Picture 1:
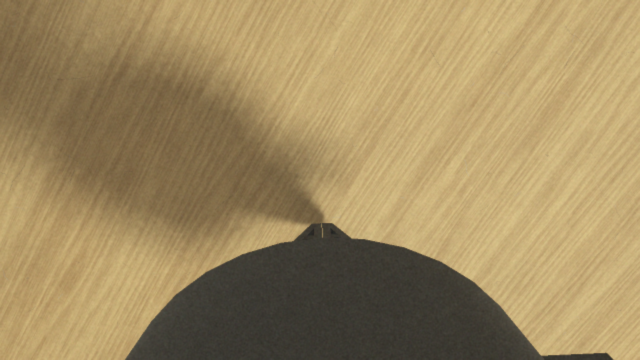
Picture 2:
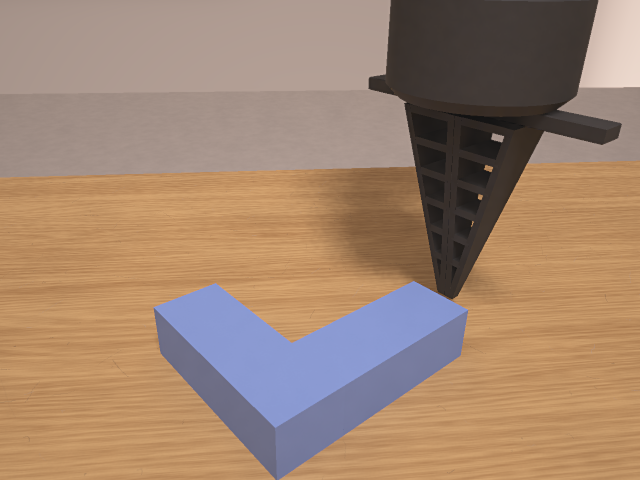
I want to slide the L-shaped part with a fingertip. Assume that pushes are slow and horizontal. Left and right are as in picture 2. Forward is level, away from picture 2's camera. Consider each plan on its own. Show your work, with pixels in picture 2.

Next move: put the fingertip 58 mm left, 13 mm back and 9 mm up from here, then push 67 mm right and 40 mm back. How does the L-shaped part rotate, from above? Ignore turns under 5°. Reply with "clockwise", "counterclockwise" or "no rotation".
Center of mass: [307, 359]
Path: [332, 290] to [500, 346]
Looking along the push, its line passes 44 mm left of the center of mass.
Pushing on the left turns it clockwise.
Answer: clockwise

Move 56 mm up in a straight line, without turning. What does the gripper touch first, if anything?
Path of the gripper's tip: [447, 293] to [462, 189]
Height above the table: 6 mm to 62 mm
Nothing is in the way.
Answer: Nothing

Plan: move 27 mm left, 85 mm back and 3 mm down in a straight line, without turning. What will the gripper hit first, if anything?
Path of the gripper's tip: [447, 293] to [419, 429]
Height above the table: 6 mm to 3 mm
After 27 mm, a finger hits the L-shaped part at [438, 294].
Answer: The L-shaped part

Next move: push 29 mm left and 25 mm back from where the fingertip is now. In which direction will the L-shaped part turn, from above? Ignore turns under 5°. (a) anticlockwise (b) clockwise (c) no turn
Center of mass: [307, 359]
Path: [447, 293] to [395, 323]
Looking along the push, its line passes 1 mm left of the center of mass.
That leaves almost no lever to turn it.
Answer: c

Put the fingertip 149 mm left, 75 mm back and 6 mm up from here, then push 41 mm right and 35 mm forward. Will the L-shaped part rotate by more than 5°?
Center of mass: [307, 359]
Path: [85, 387] to [213, 330]
Looking along the push, its line passes 39 mm left of the center of mass.
Pushing on the left turns it clockwise.
Answer: Yes.

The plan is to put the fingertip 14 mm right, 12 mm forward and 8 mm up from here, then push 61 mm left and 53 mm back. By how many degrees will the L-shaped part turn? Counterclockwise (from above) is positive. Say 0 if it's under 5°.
Center of mass: [307, 359]
Path: [471, 267] to [357, 329]
Looking along the push, its line passes 1 mm left of the center of mass.
That leaves almost no lever to turn it.
Answer: 0

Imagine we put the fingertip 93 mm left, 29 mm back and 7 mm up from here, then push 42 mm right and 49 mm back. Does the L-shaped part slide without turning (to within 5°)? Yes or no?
Center of mass: [307, 359]
Path: [253, 312] to [355, 392]
The line of the push goes through the center of mass.
That leaves almost no lever to turn it.
Answer: Yes

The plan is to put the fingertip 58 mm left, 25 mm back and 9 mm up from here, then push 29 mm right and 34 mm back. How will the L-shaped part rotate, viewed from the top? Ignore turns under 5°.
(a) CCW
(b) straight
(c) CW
Center of mass: [307, 359]
Path: [331, 307] to [407, 357]
Looking along the push, its line passes 29 mm left of the center of mass.
Pushing on the left turns it clockwise.
Answer: c
